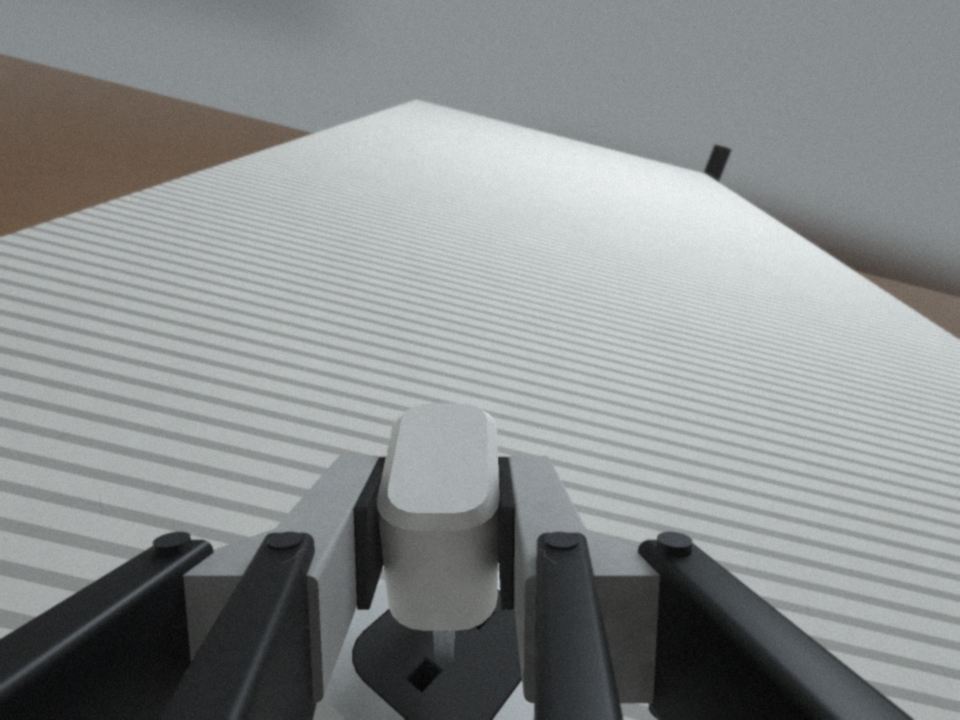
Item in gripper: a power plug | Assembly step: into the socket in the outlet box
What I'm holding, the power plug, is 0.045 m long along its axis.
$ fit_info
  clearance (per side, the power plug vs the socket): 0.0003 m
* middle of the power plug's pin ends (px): [447, 606]
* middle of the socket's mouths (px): [453, 643]
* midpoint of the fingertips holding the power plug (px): [444, 498]
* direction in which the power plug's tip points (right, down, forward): [0.00, 0.87, 0.49]
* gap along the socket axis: 9 mm
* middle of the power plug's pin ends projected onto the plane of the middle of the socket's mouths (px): [440, 632]
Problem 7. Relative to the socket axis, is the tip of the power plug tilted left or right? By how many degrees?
right, 12°
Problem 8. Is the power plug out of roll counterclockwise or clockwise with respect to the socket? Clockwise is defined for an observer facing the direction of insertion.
counterclockwise
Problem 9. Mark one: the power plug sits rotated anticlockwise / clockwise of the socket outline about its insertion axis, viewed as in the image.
anticlockwise
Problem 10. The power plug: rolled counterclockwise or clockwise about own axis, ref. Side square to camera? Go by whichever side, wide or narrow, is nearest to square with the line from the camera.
clockwise
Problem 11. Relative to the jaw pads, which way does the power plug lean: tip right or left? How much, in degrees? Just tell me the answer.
0°
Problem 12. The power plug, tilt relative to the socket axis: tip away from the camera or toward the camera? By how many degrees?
away, 5°
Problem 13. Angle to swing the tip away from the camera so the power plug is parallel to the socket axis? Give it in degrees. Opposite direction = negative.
-5
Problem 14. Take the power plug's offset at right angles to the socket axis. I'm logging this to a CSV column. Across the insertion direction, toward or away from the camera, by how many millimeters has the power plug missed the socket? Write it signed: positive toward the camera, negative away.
-2
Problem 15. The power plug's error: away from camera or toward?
Away from the camera.
